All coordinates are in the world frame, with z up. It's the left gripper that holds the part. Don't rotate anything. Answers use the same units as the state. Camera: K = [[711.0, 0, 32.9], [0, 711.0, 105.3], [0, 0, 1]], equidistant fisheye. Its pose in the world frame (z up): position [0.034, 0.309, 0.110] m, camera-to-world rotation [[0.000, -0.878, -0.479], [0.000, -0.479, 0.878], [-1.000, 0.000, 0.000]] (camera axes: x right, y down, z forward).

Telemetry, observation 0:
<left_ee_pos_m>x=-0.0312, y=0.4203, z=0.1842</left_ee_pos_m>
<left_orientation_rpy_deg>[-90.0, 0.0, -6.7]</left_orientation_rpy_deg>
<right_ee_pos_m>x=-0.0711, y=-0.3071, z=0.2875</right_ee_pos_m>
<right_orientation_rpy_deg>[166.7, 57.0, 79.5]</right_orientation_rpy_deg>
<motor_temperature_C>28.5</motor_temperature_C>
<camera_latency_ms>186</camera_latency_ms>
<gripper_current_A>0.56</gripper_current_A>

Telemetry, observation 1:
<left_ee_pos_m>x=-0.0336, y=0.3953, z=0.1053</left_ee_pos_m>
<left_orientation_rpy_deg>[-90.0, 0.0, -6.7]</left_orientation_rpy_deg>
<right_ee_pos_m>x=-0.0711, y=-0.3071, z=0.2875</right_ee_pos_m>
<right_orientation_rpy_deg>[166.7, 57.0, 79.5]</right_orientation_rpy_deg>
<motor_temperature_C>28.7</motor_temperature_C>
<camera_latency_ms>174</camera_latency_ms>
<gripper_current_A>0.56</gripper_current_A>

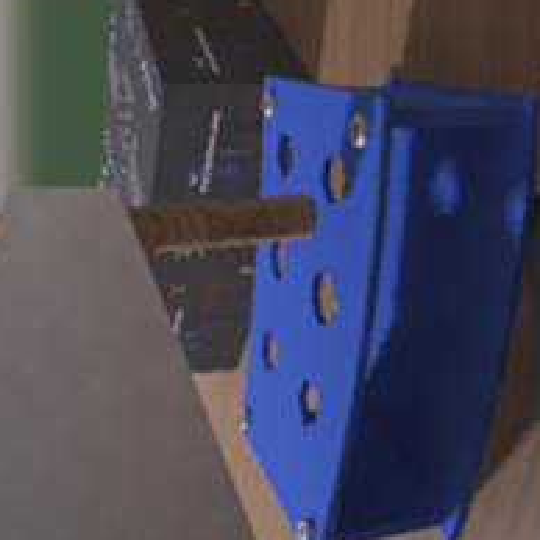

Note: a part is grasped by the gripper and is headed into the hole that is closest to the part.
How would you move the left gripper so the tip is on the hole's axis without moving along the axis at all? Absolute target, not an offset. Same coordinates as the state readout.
x=-0.0294, y=0.3990, z=0.1053

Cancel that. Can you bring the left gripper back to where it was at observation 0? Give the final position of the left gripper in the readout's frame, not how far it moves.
x=-0.0312, y=0.4203, z=0.1842
